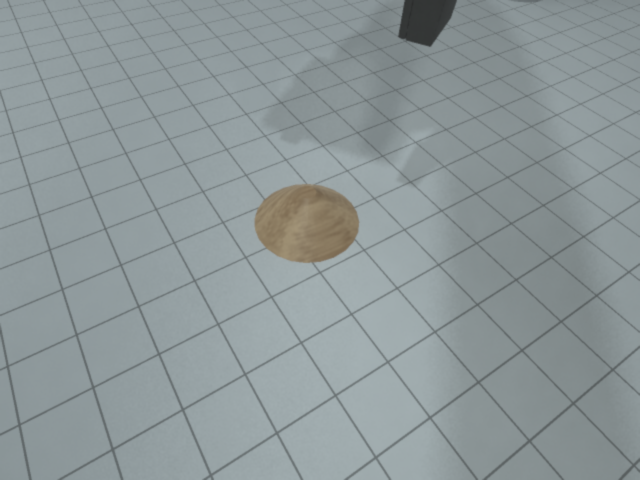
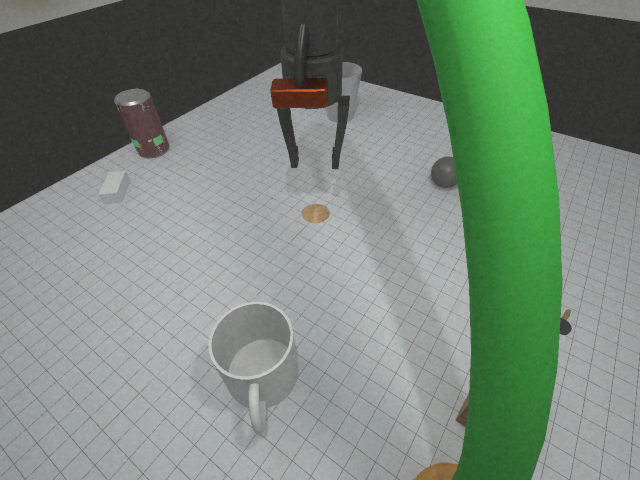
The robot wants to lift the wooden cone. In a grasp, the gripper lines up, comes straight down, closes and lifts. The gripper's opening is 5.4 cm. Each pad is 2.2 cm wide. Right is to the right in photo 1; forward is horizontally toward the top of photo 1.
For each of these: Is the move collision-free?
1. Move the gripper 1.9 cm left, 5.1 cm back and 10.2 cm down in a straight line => No.
